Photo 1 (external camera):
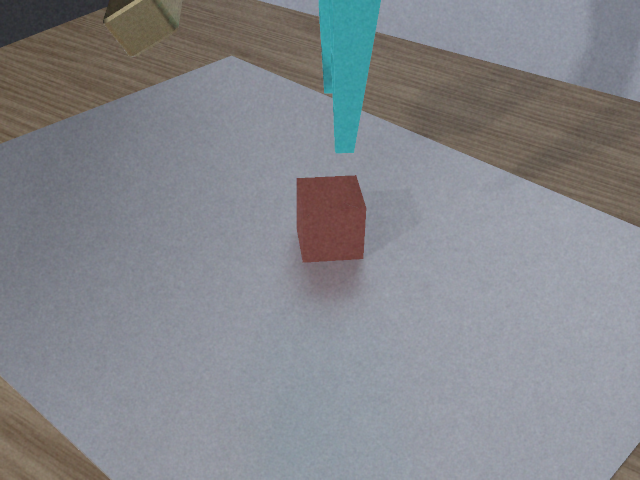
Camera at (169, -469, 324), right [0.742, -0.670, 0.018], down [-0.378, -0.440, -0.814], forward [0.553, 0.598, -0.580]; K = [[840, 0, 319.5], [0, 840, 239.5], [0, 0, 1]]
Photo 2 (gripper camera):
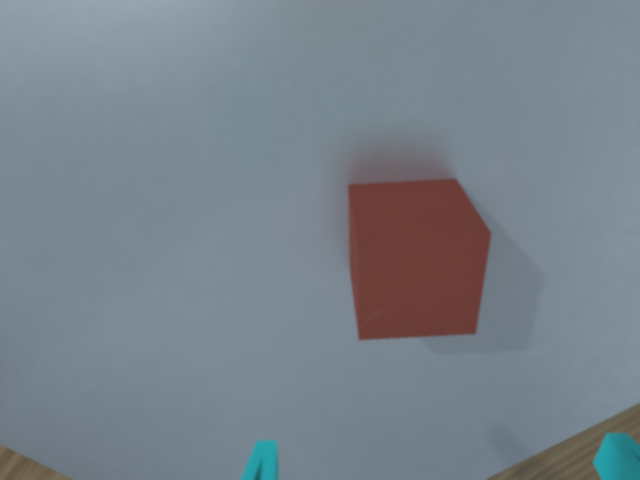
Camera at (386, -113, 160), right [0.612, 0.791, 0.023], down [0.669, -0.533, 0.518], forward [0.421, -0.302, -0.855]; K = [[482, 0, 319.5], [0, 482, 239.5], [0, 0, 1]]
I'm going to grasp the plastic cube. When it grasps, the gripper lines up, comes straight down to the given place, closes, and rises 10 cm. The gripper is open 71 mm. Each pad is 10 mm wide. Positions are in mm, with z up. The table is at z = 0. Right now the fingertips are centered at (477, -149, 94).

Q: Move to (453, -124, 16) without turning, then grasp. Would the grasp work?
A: No

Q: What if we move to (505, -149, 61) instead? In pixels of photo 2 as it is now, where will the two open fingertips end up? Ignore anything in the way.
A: (342, 398) and (575, 394)
